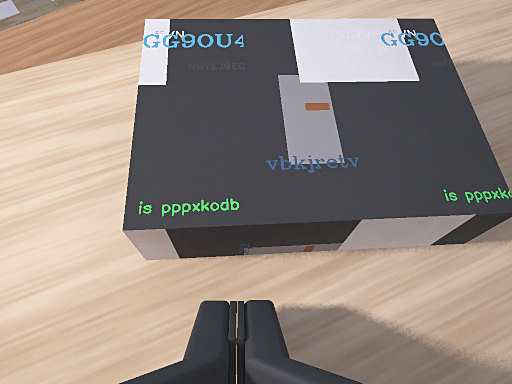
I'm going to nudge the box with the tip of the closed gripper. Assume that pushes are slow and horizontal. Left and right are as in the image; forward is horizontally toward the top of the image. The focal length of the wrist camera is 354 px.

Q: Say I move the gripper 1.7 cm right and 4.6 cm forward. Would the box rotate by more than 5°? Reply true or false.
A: false

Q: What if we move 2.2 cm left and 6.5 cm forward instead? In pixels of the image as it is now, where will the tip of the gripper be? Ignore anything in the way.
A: (187, 154)

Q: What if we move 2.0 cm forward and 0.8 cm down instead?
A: (238, 268)

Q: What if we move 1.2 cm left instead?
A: (200, 321)

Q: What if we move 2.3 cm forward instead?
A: (238, 255)

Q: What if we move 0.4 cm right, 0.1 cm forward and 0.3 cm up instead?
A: (248, 318)
